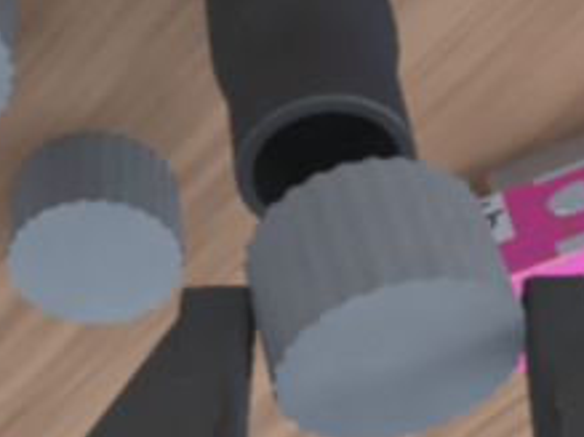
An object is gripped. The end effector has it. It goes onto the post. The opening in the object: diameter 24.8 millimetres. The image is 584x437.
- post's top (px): (327, 172)
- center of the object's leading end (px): (364, 248)

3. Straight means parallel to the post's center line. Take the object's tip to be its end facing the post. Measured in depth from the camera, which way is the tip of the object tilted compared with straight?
Toward the camera
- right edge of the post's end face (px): (414, 155)
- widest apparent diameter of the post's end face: 177 px
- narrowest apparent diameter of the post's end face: 135 px

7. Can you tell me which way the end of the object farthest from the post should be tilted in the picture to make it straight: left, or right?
Left
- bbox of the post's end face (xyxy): [238, 100, 414, 237]
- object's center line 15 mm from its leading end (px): (394, 341)

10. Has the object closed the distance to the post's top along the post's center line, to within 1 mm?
no
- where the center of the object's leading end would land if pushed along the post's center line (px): (352, 187)

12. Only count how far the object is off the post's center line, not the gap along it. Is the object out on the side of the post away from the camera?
Yes
